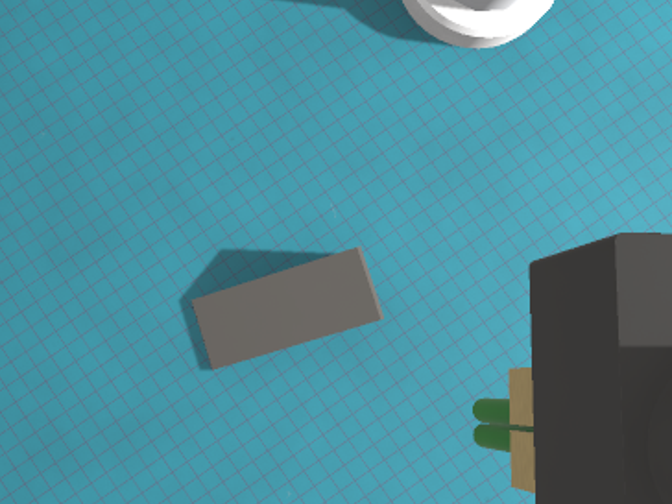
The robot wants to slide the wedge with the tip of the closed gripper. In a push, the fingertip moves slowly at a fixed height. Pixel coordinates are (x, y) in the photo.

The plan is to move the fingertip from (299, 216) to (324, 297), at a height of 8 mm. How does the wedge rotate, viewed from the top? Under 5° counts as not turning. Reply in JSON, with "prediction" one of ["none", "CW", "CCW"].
{"prediction": "CW"}

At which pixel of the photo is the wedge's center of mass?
(305, 303)
